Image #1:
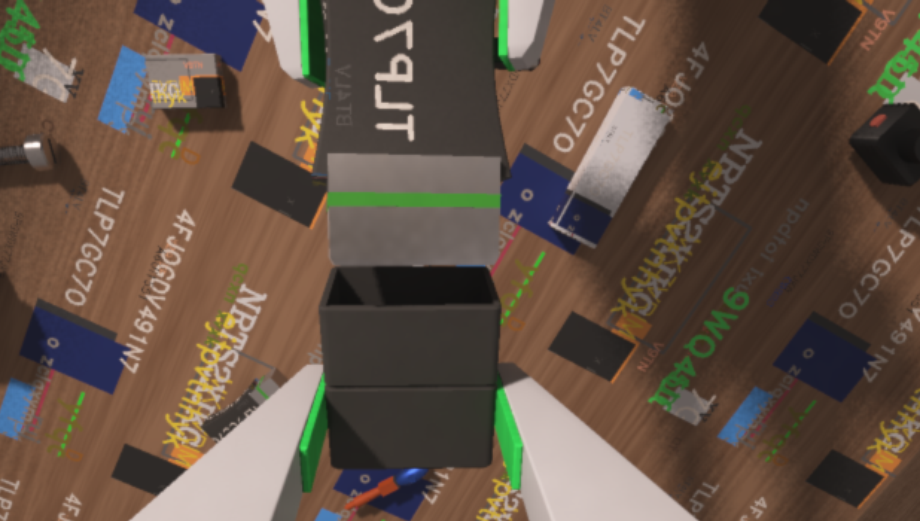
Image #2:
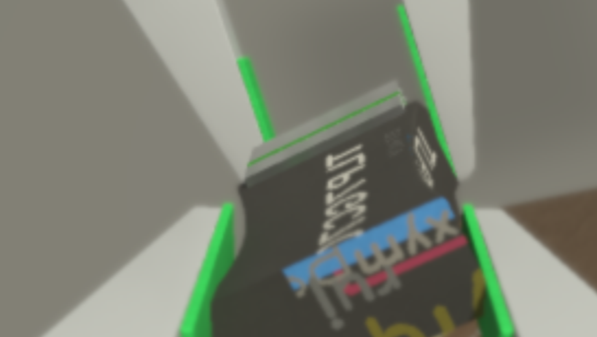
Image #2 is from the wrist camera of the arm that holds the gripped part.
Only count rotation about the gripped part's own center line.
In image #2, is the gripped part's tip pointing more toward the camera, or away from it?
away
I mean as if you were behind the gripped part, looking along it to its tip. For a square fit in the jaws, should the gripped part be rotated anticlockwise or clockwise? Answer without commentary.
clockwise
